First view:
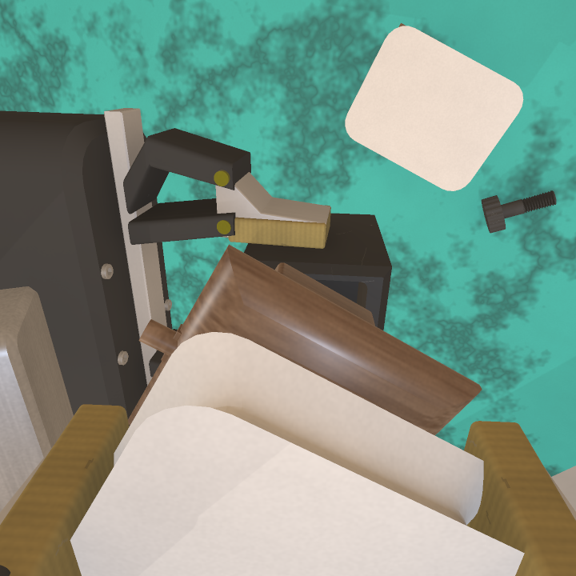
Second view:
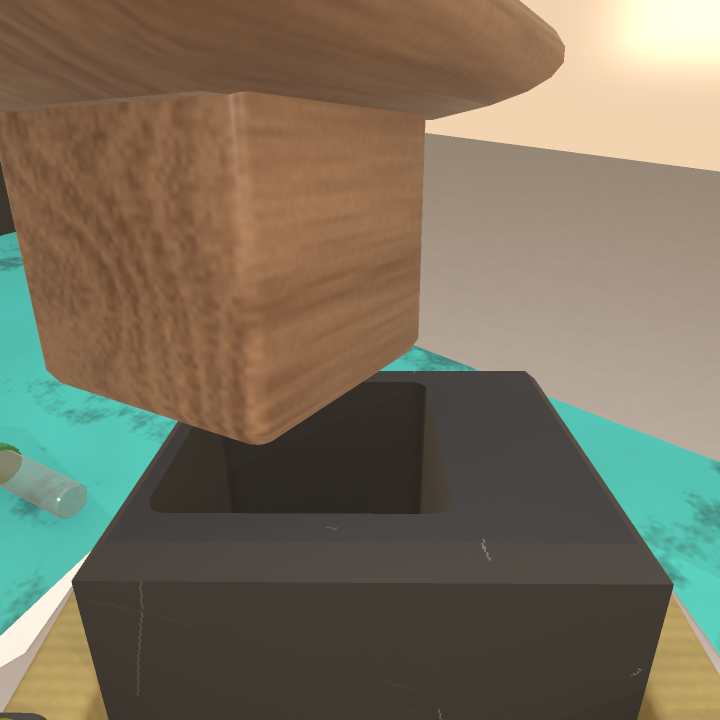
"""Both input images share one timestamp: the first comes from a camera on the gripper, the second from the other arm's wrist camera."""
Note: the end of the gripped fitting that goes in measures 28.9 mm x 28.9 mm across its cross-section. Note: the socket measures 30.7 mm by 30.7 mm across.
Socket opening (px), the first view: [312, 325]
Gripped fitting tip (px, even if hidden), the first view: [299, 325]
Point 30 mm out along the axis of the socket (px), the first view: [309, 389]
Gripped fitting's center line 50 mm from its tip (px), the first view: [294, 475]
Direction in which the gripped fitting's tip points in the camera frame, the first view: [0.04, -0.45, 0.89]
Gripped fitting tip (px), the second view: [247, 363]
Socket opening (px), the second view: [312, 434]
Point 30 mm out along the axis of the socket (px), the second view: [300, 178]
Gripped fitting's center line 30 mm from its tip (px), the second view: [221, 55]
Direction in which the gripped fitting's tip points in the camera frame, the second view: [0.01, 0.94, 0.35]
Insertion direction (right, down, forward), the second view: [0.01, 0.93, 0.38]
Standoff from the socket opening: 10.9 mm
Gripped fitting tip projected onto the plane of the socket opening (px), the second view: [254, 448]
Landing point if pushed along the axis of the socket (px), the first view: [301, 306]
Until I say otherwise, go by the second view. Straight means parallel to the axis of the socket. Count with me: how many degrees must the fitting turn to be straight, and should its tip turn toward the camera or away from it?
2 degrees, away from the camera.
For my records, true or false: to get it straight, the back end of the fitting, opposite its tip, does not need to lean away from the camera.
True
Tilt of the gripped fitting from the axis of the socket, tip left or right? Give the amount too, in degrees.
0°
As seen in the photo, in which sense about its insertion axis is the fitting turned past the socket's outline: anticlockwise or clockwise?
clockwise
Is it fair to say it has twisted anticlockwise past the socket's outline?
No
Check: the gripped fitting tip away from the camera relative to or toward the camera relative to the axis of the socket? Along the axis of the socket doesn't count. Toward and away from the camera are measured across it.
Toward
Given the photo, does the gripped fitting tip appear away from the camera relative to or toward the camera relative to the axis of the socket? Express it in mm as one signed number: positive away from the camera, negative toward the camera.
-2.3
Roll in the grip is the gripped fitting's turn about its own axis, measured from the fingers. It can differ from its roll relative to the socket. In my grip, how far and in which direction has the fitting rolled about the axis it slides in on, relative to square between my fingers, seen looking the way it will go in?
30° clockwise
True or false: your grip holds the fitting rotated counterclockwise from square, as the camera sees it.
False
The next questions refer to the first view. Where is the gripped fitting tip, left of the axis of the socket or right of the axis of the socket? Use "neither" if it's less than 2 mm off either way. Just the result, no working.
Left
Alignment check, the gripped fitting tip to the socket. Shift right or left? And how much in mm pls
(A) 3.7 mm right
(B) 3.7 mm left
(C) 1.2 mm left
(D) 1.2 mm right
A
